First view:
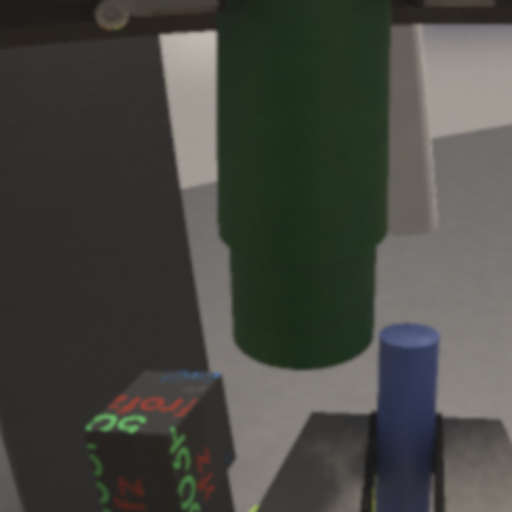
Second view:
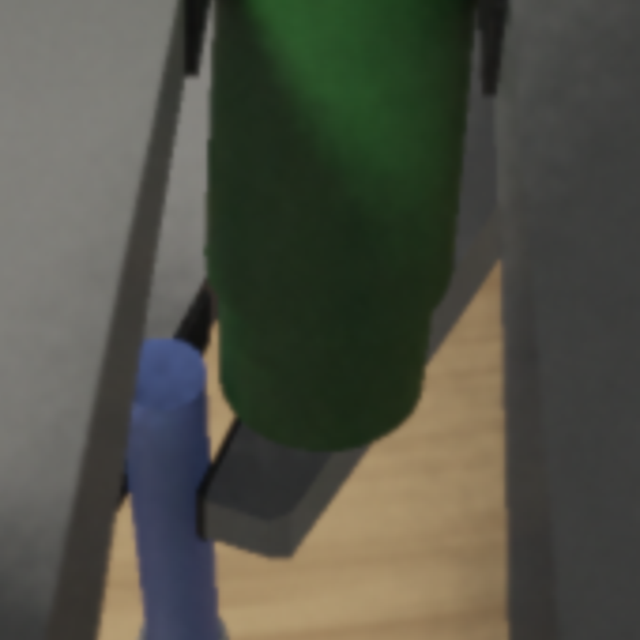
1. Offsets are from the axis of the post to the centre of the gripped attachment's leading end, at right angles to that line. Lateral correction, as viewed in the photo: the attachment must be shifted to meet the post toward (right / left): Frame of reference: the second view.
Left
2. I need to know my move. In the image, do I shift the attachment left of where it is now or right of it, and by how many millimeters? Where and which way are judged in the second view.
Left of it, 10.7 mm
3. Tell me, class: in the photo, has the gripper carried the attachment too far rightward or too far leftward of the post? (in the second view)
It has carried it too far rightward.
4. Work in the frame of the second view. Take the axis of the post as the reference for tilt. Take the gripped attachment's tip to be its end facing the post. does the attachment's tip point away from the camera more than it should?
no
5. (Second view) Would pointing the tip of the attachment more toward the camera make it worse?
Yes
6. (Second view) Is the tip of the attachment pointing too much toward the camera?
Yes
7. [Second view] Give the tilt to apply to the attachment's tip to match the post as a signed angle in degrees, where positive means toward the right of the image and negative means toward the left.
+2°
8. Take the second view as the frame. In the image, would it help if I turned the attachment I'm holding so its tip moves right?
Yes
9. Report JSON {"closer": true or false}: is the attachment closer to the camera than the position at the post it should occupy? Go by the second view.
{"closer": true}
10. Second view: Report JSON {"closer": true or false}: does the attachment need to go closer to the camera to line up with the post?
{"closer": false}
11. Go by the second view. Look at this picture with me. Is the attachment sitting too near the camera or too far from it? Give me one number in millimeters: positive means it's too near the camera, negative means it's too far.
+1.1 mm
